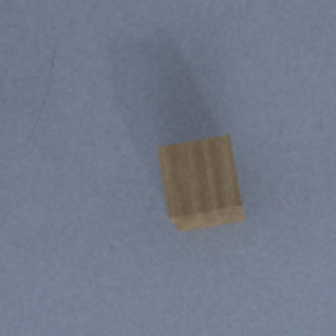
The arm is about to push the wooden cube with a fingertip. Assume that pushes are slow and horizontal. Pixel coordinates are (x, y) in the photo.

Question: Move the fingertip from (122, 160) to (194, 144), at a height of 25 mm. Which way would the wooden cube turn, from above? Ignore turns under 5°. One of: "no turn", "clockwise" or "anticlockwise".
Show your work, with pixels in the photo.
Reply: In the photo, it goes mostly right.
The center of mass is at (203, 185). Projected to the push's height, it's at (201, 180).
The push's line passes above the center of mass.
Pushing right, above the center of mass, turns it clockwise.
Answer: clockwise
